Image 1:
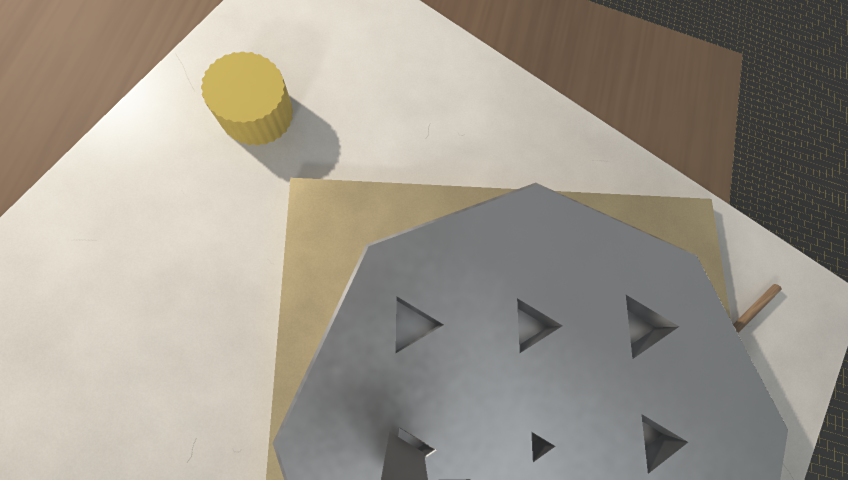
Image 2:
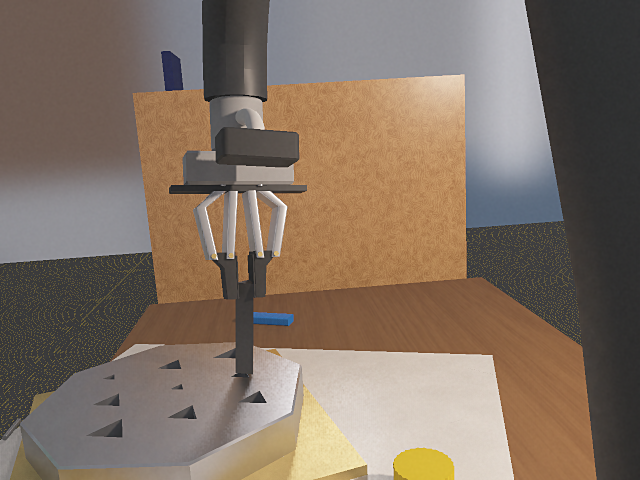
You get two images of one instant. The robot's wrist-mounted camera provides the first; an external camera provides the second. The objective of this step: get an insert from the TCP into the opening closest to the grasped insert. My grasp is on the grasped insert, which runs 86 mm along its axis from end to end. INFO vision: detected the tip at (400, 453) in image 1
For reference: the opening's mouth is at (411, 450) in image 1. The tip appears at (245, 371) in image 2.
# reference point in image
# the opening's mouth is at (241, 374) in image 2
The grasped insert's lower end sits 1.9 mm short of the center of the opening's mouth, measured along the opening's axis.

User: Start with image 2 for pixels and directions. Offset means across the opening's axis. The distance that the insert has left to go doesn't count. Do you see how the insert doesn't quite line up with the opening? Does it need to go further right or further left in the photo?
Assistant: It needs to go further left.

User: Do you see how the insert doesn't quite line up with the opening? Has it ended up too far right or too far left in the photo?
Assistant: It's ended up too far right.

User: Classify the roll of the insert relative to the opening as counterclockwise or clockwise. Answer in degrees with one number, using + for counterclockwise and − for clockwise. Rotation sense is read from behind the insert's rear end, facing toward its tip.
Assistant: 0.0

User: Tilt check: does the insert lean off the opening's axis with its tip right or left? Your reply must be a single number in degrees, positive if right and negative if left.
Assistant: -5.0

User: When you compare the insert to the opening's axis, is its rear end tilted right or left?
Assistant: right

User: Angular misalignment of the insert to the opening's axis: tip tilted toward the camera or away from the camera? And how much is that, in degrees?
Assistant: toward, 1.2°

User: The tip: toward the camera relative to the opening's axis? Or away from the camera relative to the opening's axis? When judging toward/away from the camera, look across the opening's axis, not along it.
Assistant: away

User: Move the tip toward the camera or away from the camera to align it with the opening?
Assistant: toward
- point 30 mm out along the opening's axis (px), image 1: (419, 472)
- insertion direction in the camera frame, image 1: [-0.13, 0.23, 0.97]
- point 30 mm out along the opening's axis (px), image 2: (238, 344)
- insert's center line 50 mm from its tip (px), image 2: (245, 320)
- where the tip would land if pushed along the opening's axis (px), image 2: (246, 373)
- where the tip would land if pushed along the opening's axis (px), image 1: (400, 451)

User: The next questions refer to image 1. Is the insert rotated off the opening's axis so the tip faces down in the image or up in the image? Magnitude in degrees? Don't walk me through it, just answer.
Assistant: up, 0.3°
